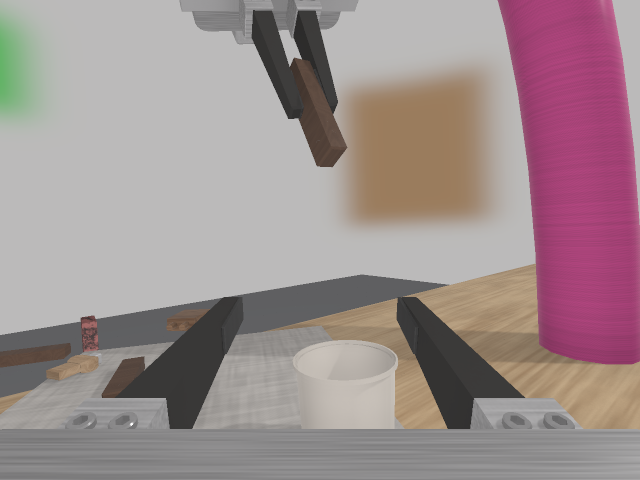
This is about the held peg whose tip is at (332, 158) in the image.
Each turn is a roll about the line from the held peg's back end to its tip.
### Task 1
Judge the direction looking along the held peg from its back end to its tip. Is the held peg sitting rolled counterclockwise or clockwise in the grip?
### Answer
counterclockwise
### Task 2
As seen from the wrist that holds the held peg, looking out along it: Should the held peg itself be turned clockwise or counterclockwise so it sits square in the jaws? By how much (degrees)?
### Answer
clockwise, 16 degrees
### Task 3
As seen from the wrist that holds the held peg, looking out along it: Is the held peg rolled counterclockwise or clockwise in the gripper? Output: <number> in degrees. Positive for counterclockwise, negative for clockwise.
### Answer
16
